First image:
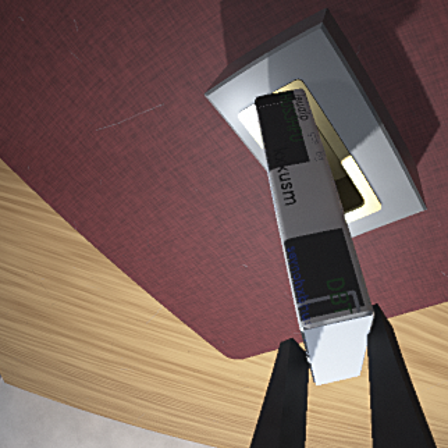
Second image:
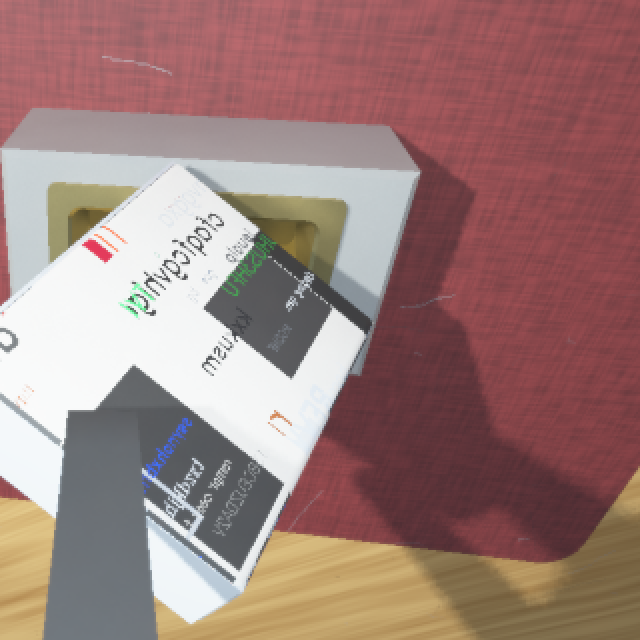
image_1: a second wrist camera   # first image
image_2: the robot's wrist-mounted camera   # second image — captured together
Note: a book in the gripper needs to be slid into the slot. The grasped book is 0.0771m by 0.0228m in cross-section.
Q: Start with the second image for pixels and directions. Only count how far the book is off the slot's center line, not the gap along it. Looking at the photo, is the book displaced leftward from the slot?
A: No
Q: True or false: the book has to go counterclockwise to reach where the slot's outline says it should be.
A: True.
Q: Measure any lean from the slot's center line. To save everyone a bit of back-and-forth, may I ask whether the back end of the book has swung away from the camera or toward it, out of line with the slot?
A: Away
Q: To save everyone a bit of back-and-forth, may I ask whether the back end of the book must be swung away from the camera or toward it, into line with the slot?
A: Toward
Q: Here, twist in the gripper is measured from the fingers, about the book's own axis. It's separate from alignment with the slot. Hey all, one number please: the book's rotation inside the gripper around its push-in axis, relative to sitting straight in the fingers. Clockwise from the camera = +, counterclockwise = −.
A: 26°
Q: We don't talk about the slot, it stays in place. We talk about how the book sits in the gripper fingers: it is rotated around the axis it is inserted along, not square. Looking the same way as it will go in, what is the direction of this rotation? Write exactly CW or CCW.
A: CW
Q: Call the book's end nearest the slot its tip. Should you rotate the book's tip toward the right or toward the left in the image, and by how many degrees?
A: Toward the left, 22°
